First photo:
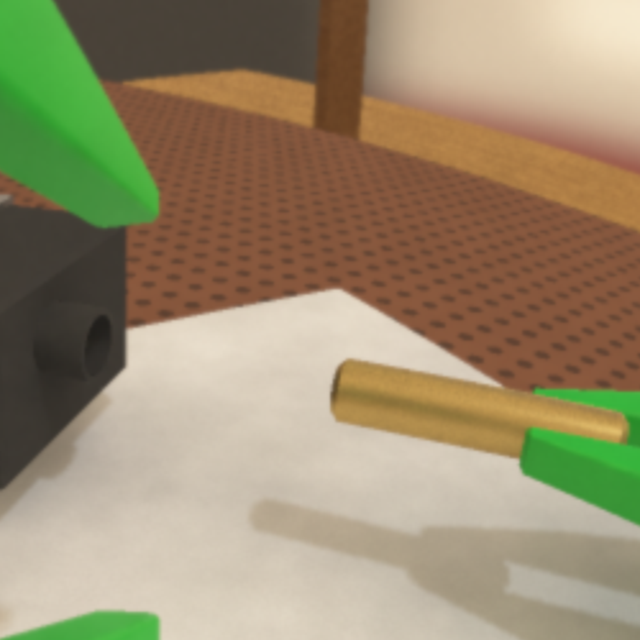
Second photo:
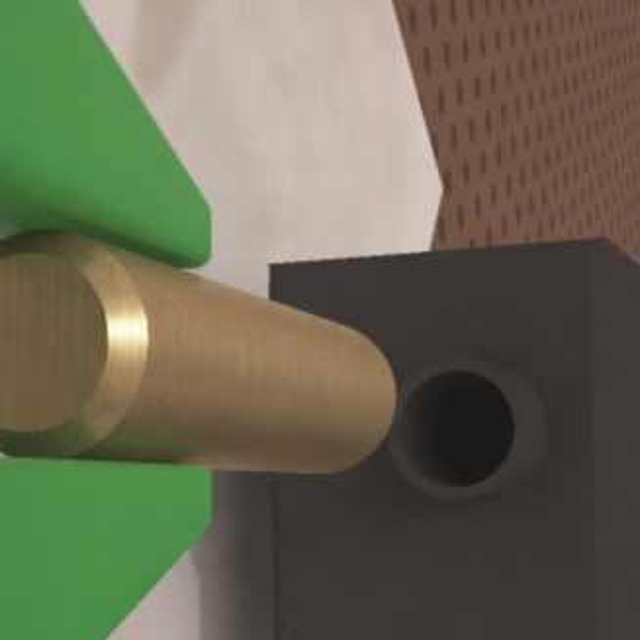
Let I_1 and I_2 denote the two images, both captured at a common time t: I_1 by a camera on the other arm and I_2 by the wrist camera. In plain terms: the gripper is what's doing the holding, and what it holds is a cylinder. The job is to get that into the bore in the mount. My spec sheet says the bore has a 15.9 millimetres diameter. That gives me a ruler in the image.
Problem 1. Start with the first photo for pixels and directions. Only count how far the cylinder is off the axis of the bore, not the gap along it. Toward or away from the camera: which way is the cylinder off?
Toward the camera
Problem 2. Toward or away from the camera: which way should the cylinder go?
Away from the camera
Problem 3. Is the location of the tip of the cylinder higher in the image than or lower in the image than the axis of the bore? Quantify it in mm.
1.3 mm higher
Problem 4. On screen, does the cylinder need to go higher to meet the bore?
No
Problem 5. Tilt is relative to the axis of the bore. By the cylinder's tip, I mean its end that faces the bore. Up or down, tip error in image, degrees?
Down 2°
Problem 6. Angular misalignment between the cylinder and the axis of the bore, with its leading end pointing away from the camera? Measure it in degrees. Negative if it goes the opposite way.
1
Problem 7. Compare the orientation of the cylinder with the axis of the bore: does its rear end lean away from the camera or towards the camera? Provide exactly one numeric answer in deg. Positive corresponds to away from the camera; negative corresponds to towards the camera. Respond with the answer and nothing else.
-1
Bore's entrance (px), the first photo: (98, 345)
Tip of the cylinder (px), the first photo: (335, 388)
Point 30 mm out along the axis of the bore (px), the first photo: (210, 367)
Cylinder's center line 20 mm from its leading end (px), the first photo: (420, 404)
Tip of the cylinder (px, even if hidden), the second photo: (327, 399)
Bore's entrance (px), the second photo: (456, 428)
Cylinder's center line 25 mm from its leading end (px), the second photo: (246, 384)
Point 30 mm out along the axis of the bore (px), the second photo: (394, 421)
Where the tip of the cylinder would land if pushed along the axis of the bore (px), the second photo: (471, 419)
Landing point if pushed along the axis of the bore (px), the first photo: (96, 339)
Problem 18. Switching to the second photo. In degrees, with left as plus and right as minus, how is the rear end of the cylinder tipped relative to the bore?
-2°
